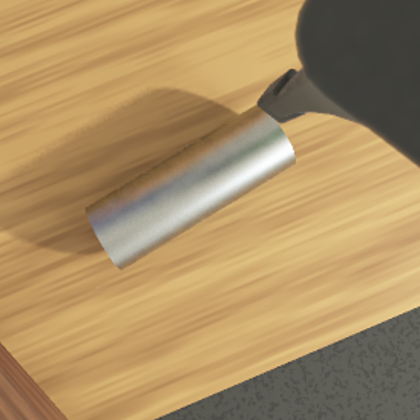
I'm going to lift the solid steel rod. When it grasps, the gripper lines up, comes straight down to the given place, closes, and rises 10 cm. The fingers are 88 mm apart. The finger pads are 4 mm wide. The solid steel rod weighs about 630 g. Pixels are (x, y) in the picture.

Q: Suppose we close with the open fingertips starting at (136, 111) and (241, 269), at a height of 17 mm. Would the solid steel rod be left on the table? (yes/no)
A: no
